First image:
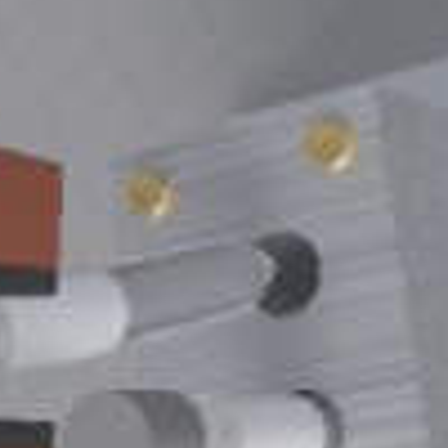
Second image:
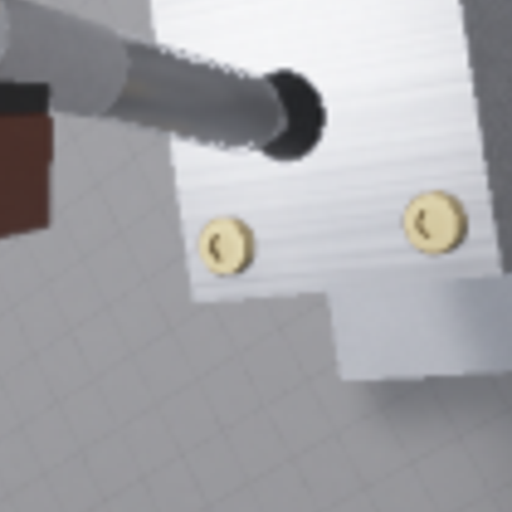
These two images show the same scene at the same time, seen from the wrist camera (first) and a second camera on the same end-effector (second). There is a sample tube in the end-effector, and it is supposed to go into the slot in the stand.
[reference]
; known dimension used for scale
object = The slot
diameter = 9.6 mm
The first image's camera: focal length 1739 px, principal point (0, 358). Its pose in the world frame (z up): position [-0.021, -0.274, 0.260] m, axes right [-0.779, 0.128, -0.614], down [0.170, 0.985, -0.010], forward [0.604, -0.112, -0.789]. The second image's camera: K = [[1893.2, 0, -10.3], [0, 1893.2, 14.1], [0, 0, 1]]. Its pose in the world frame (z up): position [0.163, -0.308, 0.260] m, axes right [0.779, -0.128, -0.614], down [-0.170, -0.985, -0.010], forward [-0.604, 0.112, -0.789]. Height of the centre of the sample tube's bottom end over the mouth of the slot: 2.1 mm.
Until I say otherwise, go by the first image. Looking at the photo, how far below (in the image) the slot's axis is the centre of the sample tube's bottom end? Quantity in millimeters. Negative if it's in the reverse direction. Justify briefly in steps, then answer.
Leading end at (267, 267), slot at (281, 273)
Gap along the axis ≈ 2.1 mm
Pushed straight in, it lands at (276, 268)
Its miss has a component of 5.1 px toward the top of the picture
Scale that way ≈ 9.11 px/mm
Offset = 5.1 / 9.11 = 0.6 mm
Answer: -0.6
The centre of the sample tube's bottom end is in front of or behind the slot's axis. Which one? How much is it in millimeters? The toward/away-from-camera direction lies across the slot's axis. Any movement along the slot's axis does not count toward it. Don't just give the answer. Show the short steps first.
The first image: leading end at (267, 267), slot at (281, 273)
The second image: leading end at (279, 122), slot at (284, 115)
Let g be the gap along the axis, d the offset away from the first image's camera, and s the offset downward in the first image
s ≈ -0.6 mm
In the first image it looks 1.6 mm out along the axis: 0.48 g + 0.88 d = 1.6
In the second image it looks 0.6 mm out along the axis: 0.49 g - 0.85 d - 0.18 s = 0.6
Solving: g = 2.1 mm, d = 0.7 mm
Answer: Behind, 0.7 mm
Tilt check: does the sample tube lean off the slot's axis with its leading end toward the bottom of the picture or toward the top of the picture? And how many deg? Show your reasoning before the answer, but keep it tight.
Leading end at (267, 267)
30 mm back along its center line: (114, 304)
If it were straight, that would be at (112, 251)
The difference has a component of 53.1 px toward the bottom of the picture
At about 10.47 px/mm, that's 53.1 / 10.47 = 5.1 mm
Its back end leans asin(5.1 / 30) = 10° that way, so its leading end points toward the top of the picture
Answer: Up, 10 deg
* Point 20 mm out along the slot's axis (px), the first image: (185, 264)
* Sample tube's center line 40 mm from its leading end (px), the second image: (48, 58)
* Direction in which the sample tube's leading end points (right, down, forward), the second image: [0.60, 0.18, 0.78]
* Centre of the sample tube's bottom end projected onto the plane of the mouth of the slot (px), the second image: (289, 122)
